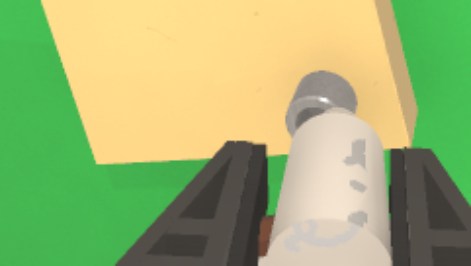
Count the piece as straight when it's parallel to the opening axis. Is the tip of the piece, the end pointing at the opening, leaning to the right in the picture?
No
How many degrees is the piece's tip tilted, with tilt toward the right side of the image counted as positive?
-9°
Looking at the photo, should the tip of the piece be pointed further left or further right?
It should be pointed further right.
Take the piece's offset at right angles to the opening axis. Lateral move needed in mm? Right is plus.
-3.4 mm
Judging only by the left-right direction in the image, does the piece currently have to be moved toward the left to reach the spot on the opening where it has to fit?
Yes
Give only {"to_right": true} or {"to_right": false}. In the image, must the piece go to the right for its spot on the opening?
{"to_right": false}
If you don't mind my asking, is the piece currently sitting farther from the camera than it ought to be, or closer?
closer
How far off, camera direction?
2.6 mm too close to the camera.
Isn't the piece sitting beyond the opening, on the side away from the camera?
No
